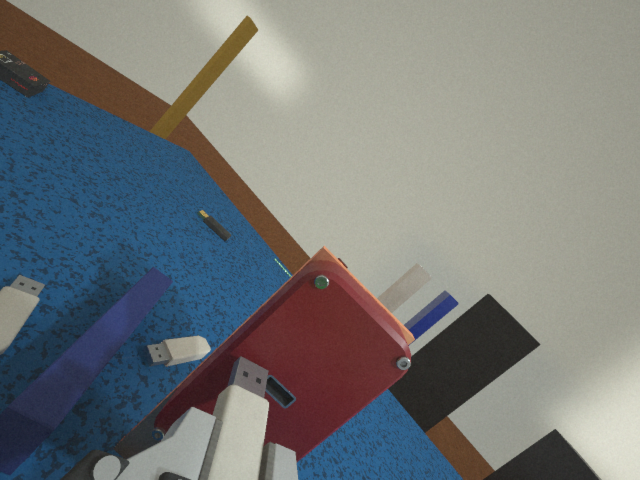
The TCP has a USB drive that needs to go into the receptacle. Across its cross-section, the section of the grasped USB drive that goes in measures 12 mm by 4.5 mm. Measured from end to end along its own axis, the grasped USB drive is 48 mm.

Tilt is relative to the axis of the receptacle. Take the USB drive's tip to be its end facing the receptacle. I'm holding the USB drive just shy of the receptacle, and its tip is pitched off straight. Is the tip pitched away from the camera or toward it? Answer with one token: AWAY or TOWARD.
TOWARD
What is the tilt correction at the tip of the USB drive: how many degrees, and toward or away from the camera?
18° away from the camera
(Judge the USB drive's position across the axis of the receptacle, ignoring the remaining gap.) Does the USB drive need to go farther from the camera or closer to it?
Farther from the camera, by 8 mm.
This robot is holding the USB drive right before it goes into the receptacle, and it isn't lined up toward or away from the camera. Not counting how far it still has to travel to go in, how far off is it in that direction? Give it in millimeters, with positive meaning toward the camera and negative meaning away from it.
+8 mm
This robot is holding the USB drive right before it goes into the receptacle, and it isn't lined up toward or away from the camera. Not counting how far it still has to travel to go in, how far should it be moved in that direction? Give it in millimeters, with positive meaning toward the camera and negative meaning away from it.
-8 mm
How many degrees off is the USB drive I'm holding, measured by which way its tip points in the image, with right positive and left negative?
-9°
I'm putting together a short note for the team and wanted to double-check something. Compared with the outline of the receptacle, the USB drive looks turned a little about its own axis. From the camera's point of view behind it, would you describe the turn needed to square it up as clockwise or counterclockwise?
Clockwise
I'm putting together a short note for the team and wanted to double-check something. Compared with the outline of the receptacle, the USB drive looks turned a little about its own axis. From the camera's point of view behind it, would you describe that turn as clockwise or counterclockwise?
Counterclockwise
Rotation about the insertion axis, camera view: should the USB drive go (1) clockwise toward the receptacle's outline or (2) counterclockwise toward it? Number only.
1
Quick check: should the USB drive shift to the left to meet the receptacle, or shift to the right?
It should shift to the right.
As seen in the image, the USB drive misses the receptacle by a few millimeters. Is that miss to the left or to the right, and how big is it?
To the left, 12 mm
